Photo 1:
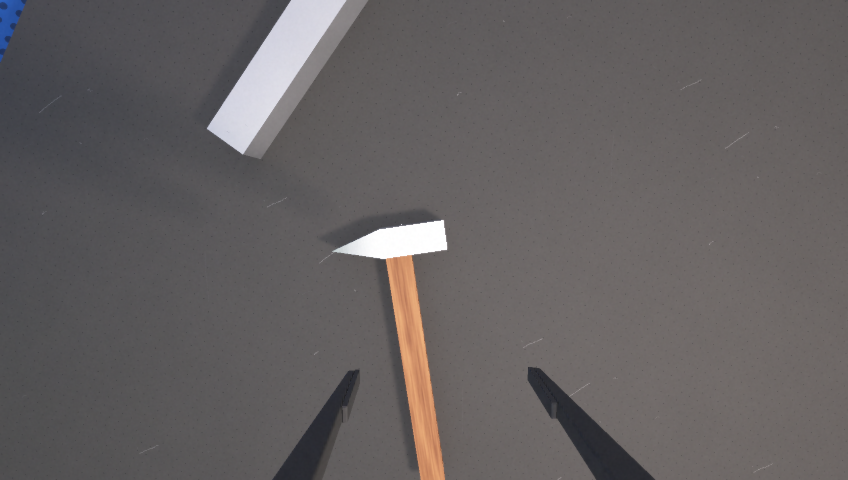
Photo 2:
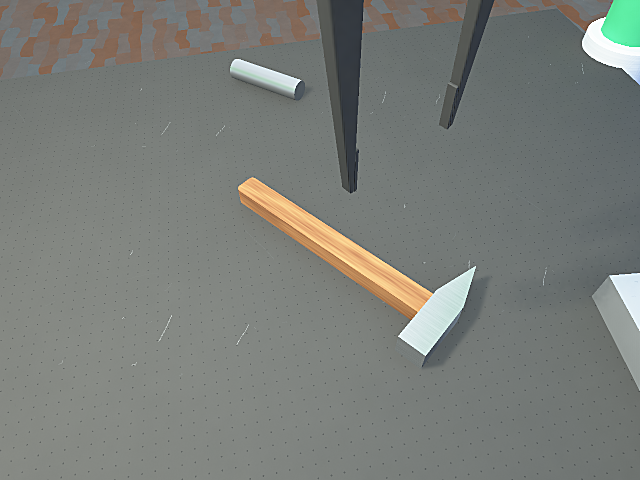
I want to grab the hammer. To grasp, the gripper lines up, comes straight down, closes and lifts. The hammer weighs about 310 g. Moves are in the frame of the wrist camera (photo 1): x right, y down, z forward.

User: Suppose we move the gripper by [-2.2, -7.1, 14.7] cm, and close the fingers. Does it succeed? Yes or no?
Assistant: No

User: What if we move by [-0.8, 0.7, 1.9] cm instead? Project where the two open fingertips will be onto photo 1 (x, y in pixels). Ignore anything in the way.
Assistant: [350, 375] and [497, 373]

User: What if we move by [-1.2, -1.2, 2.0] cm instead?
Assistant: [340, 332] and [487, 330]

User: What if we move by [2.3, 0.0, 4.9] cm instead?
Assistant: [419, 340] and [543, 339]

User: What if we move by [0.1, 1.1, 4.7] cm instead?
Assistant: [378, 361] and [504, 360]

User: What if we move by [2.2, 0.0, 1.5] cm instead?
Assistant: [416, 362] and [567, 360]

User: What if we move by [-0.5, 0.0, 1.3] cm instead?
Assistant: [353, 364] and [507, 362]

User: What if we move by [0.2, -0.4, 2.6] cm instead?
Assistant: [375, 345] and [516, 343]

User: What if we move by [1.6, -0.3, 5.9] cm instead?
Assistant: [407, 329] and [525, 327]
